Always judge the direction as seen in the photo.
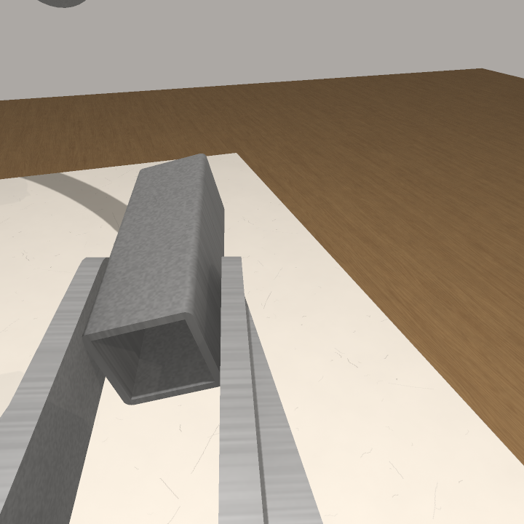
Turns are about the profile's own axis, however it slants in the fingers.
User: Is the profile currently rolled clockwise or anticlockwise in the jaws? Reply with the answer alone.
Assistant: Anticlockwise
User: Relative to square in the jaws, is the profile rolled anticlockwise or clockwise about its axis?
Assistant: Anticlockwise
